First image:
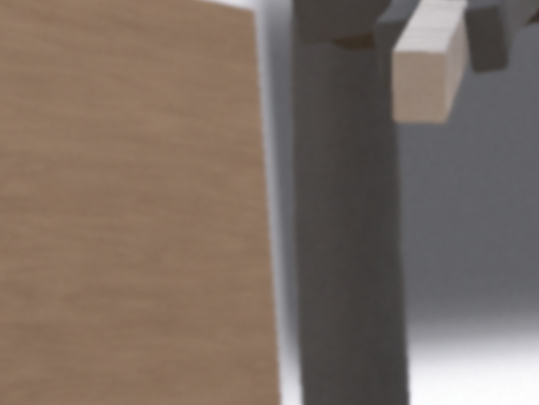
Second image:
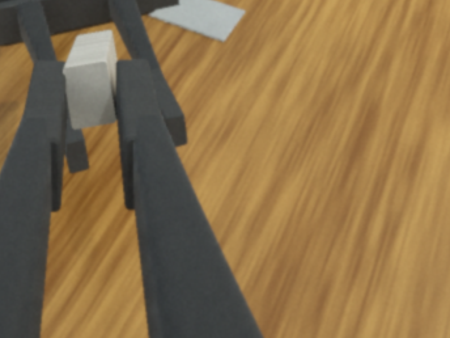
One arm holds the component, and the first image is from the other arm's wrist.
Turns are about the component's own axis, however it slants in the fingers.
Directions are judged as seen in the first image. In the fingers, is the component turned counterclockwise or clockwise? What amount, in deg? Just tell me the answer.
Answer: clockwise, 9 degrees
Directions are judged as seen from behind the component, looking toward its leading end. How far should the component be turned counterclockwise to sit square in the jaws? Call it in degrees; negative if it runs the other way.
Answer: -9
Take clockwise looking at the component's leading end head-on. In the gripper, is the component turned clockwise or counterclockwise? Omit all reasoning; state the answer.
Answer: clockwise
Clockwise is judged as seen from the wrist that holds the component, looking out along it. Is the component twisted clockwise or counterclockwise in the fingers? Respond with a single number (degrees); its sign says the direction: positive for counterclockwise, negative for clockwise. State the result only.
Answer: +9
